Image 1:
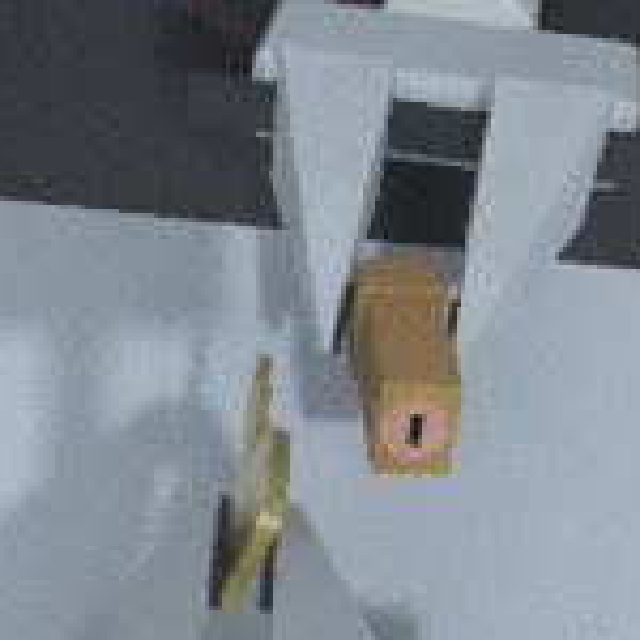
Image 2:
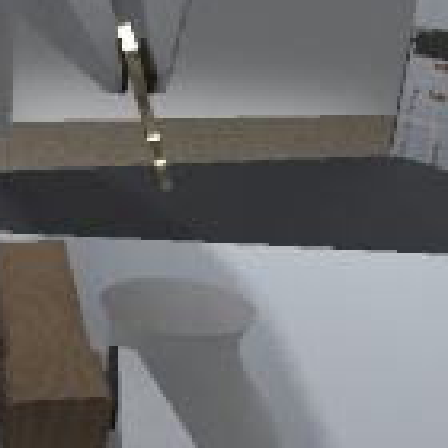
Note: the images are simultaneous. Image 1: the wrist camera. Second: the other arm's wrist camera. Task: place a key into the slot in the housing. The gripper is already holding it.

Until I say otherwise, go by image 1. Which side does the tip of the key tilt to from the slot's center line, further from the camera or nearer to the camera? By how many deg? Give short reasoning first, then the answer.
If it were straight, the key would be seen about 32° from end-on
It's seen about 31° from end-on
Its back end leans 32 - 31 = 1° nearer to the camera, so its tip points further from the camera
=> Further, 1 degree
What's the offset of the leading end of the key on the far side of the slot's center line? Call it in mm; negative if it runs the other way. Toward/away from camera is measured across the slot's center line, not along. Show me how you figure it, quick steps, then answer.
Image 1: tip at (263, 359), slot at (415, 430)
Image 2: tip at (166, 185), slot at (26, 278)
Let g be the gap along the axis, d the offset away from image 1's camera, and s the offset to the right in image 1
s ≈ -25.2 mm
In image 1 it looks -16.7 mm out along the axis: 0.59 g + 0.8 d + 0.07 s = -16.7
In image 2 it looks 13.8 mm out along the axis: 0.65 g - 0.7 d + 0.28 s = 13.8
Solving: g = 6.7 mm, d = -23.6 mm
=> -23.6
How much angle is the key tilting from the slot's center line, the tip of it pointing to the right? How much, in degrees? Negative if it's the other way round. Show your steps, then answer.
Tip at (263, 359)
50 mm back along its center line: (246, 546)
If it were straight, that would be at (268, 552)
The difference has a component of 21.5 px to the left
At about 7.18 px/mm, that's 21.5 / 7.18 = 3.0 mm
Its back end leans asin(3.0 / 50) = 3° that way, so its tip points to the right
=> 3
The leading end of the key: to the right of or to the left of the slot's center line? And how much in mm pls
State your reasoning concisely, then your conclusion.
Tip at (263, 359), slot at (415, 430)
Gap along the axis ≈ 6.6 mm
Pushed straight in, it lands at (262, 339)
Its miss has a component of 141.1 px to the left
Scale that way ≈ 5.59 px/mm
Offset = 141.1 / 5.59 = 25.2 mm
=> Left, 25.2 mm
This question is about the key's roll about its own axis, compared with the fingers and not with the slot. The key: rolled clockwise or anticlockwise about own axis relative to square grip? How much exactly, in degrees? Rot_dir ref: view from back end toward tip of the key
Hard to tell from this view: somewhere between 39 degrees clockwise and 10 degrees clockwise. I'd look again from closer, or from another side.
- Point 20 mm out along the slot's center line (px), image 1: (428, 497)
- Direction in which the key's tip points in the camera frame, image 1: [0.05, -0.62, 0.79]
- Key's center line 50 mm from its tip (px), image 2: (133, 66)
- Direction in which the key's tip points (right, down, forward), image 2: [0.08, 0.69, -0.72]
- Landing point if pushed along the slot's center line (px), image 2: (173, 204)
